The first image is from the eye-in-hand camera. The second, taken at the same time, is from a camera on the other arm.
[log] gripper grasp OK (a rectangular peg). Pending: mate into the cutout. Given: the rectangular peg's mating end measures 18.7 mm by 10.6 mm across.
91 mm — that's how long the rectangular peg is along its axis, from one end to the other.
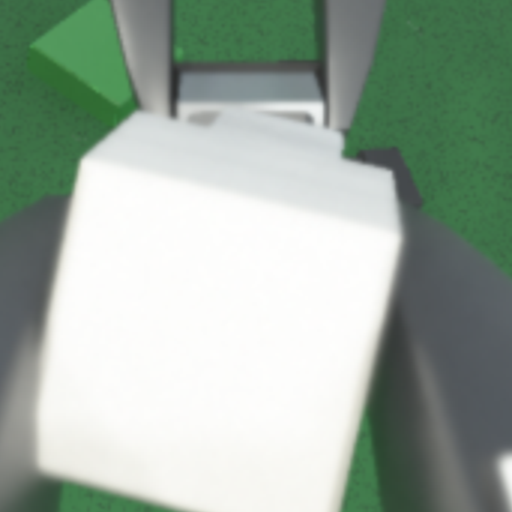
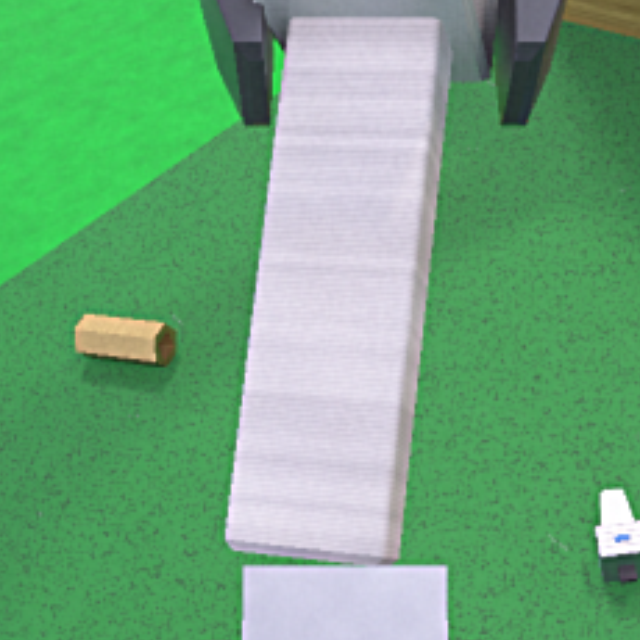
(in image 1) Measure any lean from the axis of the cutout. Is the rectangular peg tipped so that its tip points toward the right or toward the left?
Its tip points toward the right.

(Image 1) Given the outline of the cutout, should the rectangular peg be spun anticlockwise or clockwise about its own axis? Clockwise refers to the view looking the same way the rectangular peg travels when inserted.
anticlockwise

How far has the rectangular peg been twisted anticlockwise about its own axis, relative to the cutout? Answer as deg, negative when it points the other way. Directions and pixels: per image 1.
-12

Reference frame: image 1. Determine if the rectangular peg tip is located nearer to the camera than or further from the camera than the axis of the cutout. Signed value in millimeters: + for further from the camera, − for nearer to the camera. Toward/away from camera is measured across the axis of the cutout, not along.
0.6

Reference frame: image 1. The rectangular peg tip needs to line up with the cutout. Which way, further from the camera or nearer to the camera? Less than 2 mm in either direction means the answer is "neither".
neither

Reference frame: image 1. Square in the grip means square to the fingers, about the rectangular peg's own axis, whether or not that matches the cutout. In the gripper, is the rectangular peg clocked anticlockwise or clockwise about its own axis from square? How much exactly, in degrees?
13° clockwise

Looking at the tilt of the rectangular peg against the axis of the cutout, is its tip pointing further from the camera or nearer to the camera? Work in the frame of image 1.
further

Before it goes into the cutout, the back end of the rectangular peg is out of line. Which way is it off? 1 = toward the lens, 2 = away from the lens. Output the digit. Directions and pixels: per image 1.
1
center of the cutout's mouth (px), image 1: [250, 147]
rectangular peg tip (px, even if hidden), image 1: [276, 151]
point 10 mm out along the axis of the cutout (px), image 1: [252, 167]
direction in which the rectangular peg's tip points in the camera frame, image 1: [0.13, -0.03, 0.99]
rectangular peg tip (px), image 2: [311, 559]
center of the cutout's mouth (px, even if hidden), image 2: [345, 573]
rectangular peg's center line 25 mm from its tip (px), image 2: [336, 346]
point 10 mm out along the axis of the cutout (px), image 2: [345, 486]
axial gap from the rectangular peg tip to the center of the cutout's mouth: 1.6 mm
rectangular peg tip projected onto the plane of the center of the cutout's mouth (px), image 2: [311, 573]
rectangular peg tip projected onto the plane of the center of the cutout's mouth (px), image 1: [275, 148]

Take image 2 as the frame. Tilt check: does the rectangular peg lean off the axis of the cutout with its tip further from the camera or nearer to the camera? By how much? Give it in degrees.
6° further

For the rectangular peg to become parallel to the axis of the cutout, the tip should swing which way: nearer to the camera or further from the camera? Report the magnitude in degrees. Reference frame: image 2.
6° nearer
